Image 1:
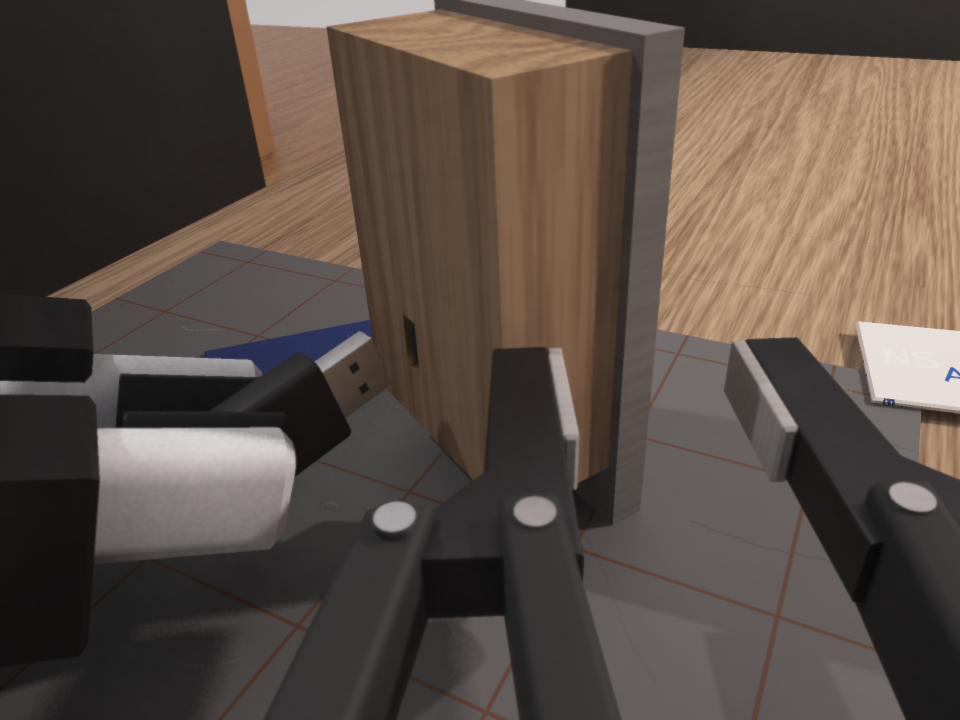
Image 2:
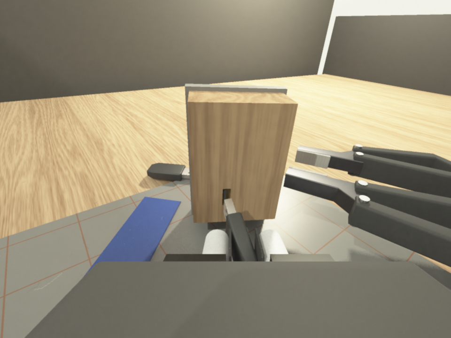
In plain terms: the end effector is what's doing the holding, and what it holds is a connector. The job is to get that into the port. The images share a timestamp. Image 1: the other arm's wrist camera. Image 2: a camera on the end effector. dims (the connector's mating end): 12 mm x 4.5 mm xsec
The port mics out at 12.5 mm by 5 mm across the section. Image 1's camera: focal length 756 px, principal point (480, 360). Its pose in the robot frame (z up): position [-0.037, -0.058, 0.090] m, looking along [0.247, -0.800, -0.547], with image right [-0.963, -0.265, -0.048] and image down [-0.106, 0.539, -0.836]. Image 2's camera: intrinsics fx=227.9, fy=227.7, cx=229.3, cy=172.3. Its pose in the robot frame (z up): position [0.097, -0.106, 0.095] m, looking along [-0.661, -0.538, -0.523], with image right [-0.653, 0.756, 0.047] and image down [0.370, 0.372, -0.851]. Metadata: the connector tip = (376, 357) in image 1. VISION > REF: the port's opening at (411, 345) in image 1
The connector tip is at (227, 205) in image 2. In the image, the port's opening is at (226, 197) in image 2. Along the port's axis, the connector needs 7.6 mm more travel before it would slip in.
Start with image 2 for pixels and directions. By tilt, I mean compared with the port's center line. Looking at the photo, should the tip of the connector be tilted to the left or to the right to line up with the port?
To the right.
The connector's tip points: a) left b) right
a
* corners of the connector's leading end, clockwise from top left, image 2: (224, 199), (231, 197), (230, 210), (223, 212)
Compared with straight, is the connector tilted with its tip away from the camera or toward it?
It's tilted with its tip toward the camera.
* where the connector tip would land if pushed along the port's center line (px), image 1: (410, 345)
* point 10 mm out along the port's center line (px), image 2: (228, 208)
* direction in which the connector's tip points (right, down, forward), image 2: [-0.25, -0.68, 0.69]
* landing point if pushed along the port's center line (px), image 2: (226, 197)
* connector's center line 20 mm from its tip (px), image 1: (291, 418)
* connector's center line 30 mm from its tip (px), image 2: (242, 253)
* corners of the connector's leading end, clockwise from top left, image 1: (359, 329), (372, 337), (392, 384), (380, 376)
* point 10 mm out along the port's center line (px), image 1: (365, 362)
